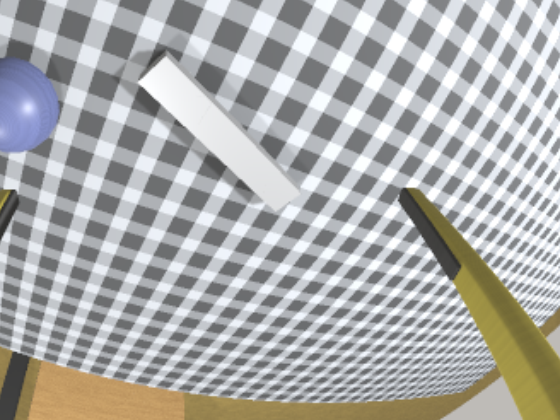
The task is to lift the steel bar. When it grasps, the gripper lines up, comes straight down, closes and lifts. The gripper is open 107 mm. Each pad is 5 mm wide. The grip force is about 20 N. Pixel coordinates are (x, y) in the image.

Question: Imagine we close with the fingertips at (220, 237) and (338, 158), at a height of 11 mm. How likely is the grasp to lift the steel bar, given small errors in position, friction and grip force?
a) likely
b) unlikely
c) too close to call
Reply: c
